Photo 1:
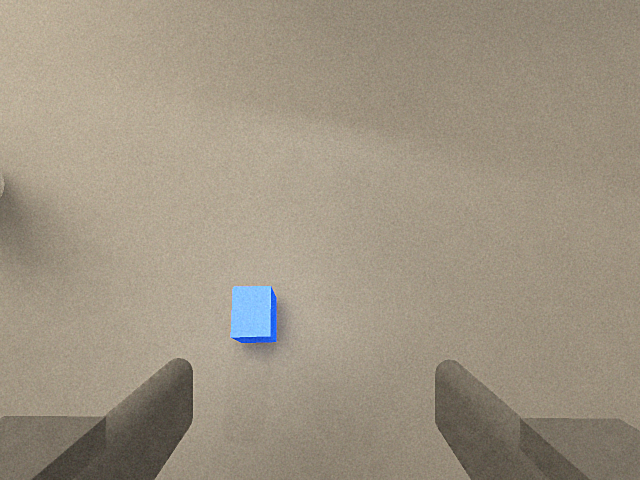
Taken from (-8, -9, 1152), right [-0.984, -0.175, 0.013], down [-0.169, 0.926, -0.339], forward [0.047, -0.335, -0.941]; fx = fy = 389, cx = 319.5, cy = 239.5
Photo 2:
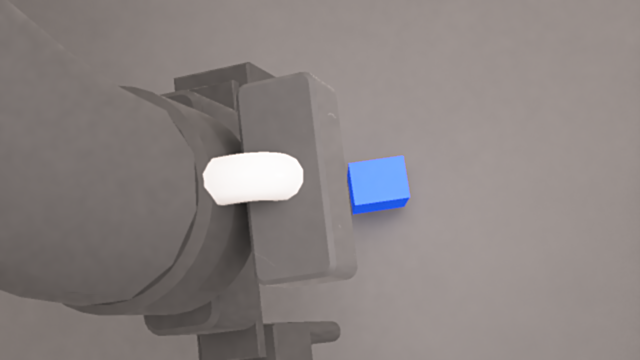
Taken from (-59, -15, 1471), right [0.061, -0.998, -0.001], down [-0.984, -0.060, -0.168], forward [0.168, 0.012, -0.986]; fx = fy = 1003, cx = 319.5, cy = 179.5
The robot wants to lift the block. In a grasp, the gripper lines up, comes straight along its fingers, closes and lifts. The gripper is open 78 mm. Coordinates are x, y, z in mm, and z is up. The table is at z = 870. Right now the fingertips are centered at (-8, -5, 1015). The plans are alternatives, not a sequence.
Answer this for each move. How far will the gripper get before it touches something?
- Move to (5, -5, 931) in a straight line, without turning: All the way
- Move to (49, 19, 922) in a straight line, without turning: All the way
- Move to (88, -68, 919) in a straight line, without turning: All the way
